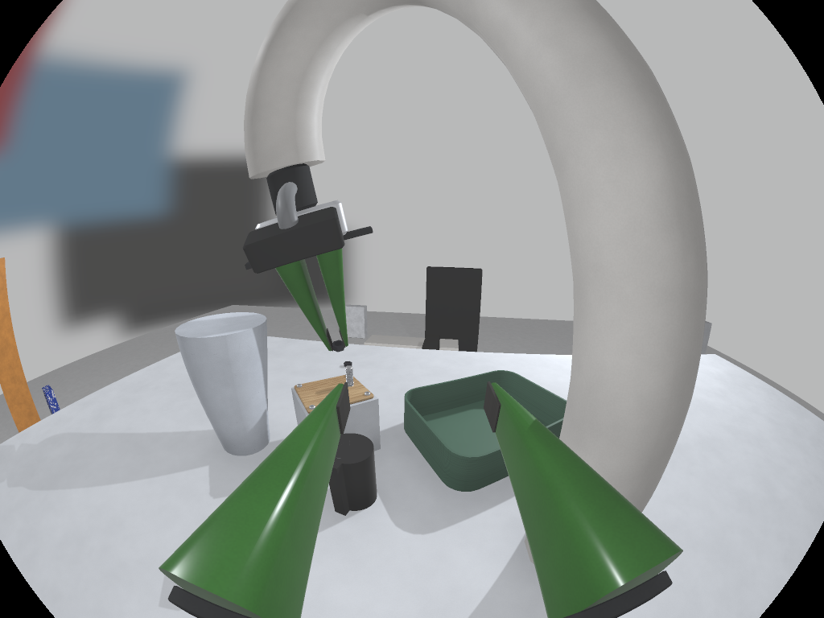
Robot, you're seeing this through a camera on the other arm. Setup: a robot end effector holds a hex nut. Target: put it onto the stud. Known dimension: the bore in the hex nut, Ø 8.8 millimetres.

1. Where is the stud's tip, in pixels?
(348, 367)
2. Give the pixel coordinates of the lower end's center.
(338, 348)
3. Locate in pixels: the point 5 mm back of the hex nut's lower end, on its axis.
(338, 344)
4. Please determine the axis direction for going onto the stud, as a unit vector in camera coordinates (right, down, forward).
[-0.01, 0.97, 0.22]
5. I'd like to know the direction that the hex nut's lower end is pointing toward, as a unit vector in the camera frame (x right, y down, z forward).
[-0.03, 0.86, 0.51]
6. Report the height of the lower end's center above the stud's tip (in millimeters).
6 mm
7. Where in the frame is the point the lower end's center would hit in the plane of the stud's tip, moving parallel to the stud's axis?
(339, 353)
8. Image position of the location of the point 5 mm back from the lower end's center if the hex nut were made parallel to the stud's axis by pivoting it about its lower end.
(338, 344)
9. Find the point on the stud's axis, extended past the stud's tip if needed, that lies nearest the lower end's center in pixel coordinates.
(348, 361)
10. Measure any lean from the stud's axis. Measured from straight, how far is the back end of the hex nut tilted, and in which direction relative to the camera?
18°, toward the camera
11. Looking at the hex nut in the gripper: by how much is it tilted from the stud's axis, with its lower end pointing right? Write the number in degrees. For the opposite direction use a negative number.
3
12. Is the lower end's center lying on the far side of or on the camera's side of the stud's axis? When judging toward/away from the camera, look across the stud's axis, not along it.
far side
